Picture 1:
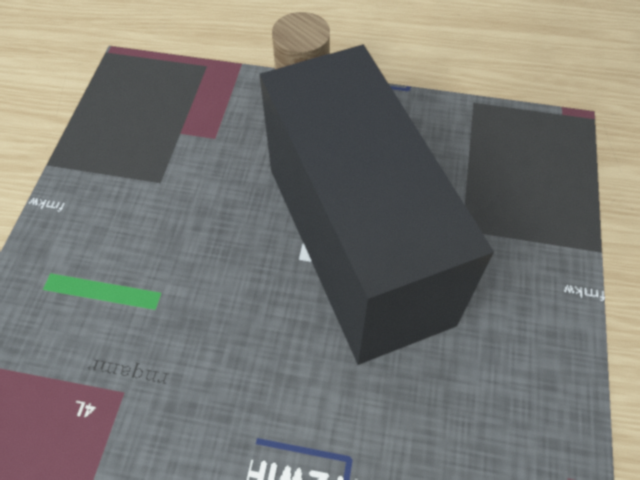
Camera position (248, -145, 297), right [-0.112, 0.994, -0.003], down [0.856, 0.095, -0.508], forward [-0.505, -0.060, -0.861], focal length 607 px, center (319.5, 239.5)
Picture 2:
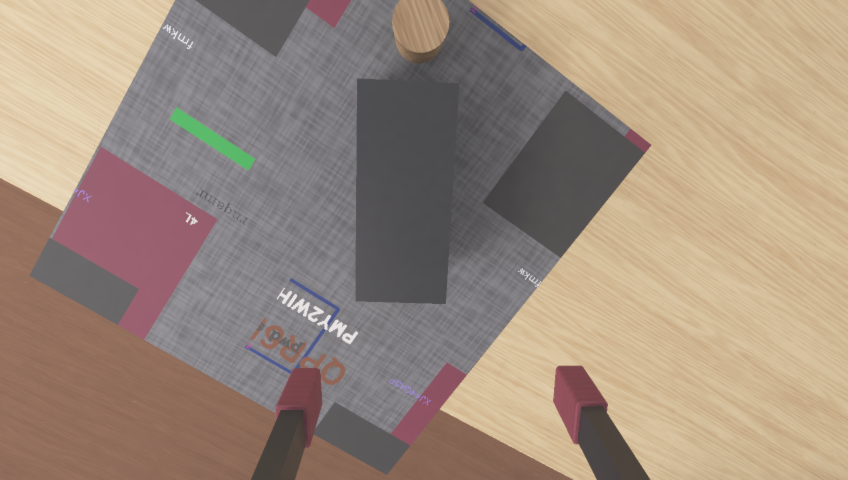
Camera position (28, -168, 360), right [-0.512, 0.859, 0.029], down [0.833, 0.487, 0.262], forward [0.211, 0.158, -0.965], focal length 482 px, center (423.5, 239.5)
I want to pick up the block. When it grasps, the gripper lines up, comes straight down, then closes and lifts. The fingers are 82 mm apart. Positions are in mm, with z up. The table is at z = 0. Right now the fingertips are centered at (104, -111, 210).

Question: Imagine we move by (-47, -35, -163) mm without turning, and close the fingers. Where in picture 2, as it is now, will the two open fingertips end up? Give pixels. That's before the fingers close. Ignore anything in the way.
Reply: (351, 166) and (478, 166)

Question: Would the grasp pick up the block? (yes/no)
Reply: yes
